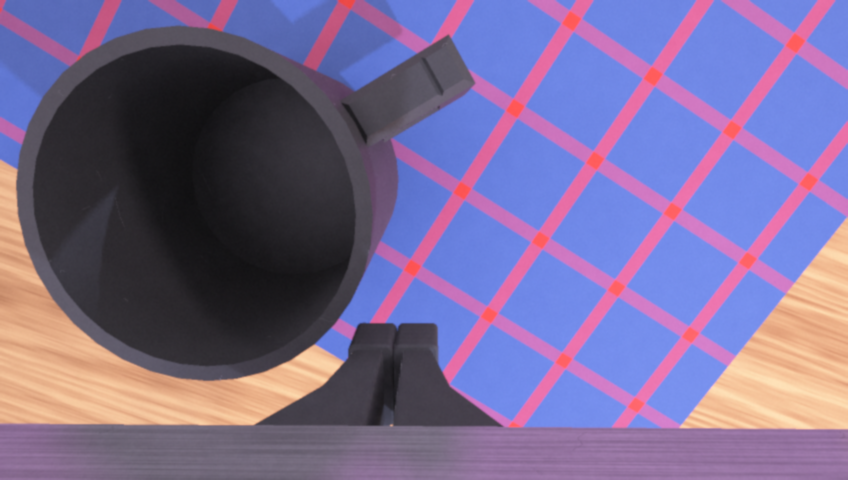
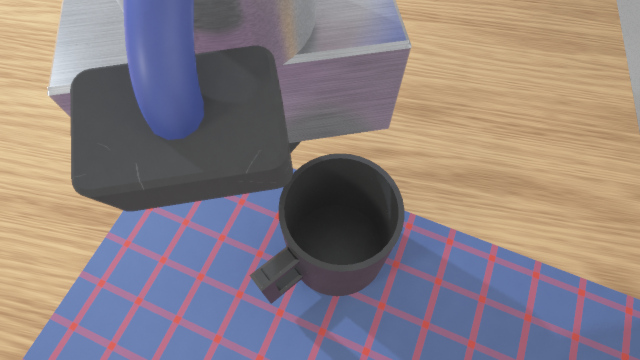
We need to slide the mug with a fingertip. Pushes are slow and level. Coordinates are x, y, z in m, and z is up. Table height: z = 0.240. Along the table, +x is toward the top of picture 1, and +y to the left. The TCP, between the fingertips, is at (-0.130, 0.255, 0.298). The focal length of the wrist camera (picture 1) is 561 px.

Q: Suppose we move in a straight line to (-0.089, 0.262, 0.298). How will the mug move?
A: It slides, and turns counterclockwise by about 25° (seen from above).

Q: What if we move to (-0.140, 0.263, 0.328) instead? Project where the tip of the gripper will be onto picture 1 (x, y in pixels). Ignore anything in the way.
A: (350, 457)

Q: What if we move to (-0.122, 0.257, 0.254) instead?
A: (400, 283)
